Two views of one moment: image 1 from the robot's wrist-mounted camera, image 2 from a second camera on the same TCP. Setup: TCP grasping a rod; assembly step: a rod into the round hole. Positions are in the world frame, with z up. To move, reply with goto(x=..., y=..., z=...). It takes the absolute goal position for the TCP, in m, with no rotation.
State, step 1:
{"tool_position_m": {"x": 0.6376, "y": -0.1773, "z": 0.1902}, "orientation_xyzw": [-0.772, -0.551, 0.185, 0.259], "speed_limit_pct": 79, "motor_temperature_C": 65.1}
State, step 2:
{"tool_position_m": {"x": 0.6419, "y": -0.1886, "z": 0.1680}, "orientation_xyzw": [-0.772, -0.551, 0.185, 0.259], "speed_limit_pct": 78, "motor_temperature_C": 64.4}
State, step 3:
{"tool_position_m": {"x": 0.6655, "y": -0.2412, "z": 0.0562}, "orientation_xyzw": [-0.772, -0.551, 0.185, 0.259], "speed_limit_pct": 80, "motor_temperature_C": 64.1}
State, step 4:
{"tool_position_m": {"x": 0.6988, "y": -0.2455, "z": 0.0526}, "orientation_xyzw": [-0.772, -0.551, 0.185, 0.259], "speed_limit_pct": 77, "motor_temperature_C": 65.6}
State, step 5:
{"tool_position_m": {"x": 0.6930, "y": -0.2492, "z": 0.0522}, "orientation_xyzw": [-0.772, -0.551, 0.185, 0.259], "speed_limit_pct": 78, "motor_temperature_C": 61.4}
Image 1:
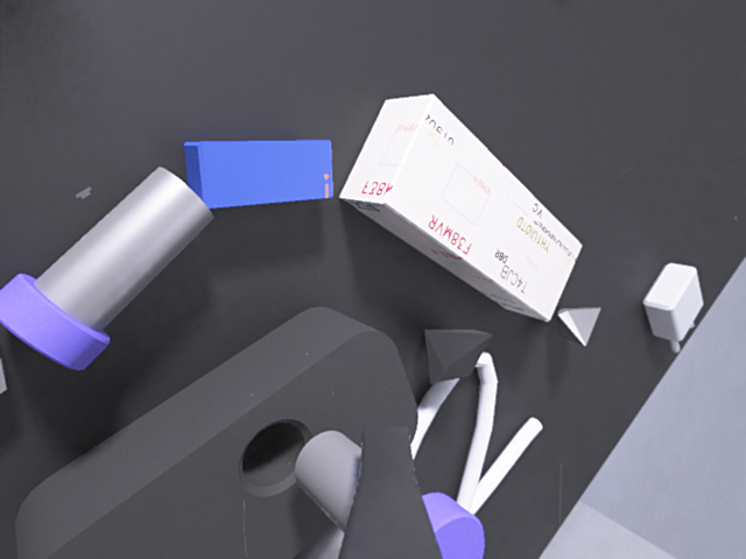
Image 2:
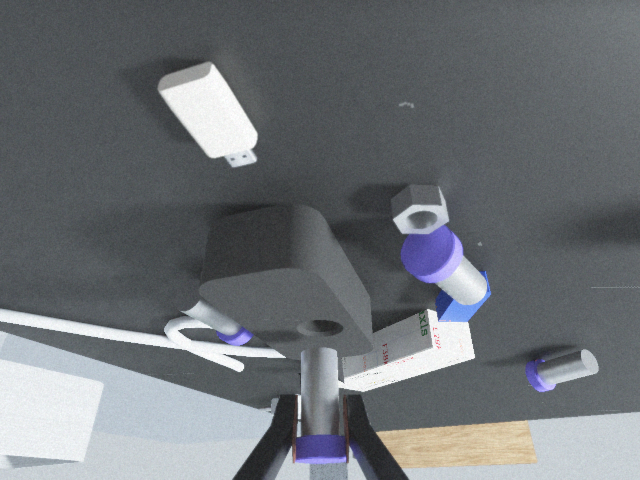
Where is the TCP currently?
{"x": 0.6930, "y": -0.2492, "z": 0.0522}
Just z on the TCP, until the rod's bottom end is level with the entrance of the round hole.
goto(x=0.6930, y=-0.2492, z=0.0445)
